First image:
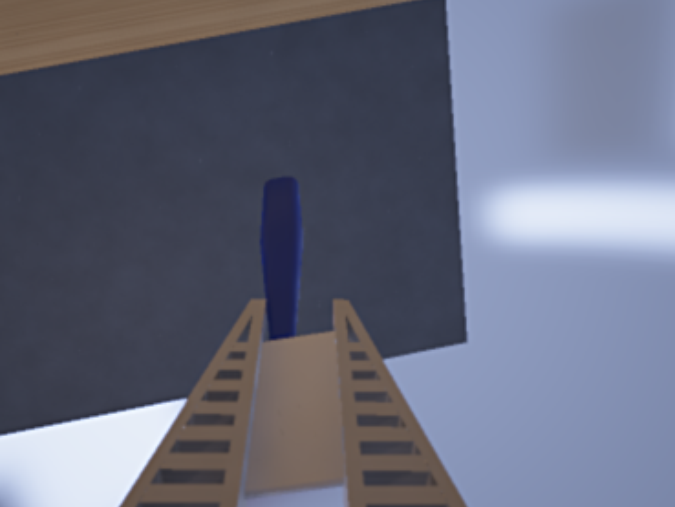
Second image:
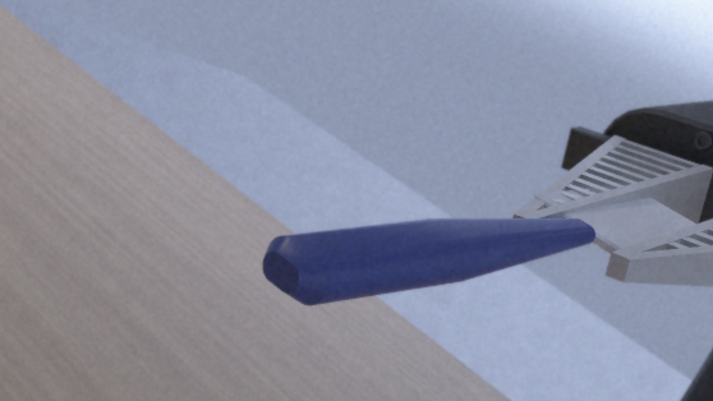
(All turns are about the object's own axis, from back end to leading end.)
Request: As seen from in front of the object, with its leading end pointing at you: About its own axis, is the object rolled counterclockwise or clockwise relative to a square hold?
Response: clockwise
